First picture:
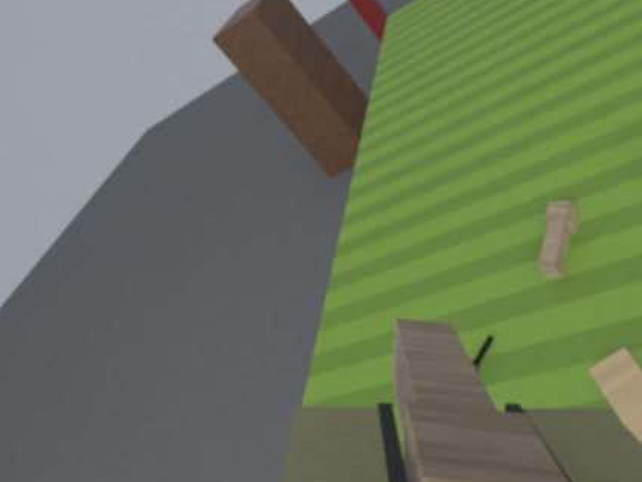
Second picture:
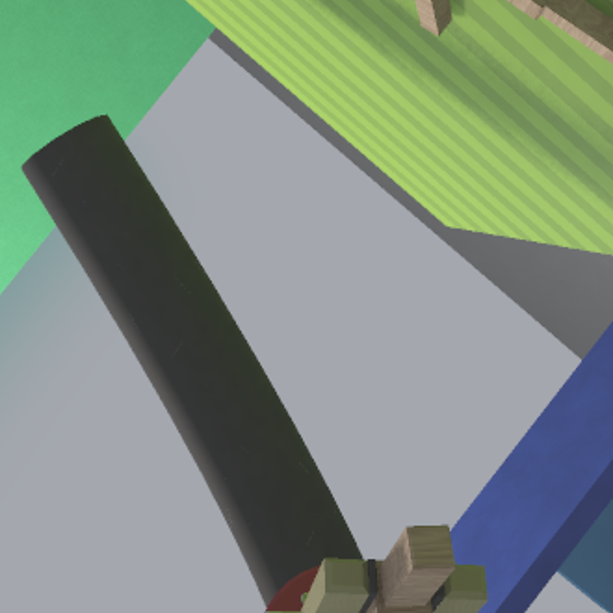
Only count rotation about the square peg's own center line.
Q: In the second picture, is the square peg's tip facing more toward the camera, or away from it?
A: Toward
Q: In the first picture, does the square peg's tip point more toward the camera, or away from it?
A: Away
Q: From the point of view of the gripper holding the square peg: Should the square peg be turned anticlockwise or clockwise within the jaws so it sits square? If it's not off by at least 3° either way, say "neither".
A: Anticlockwise
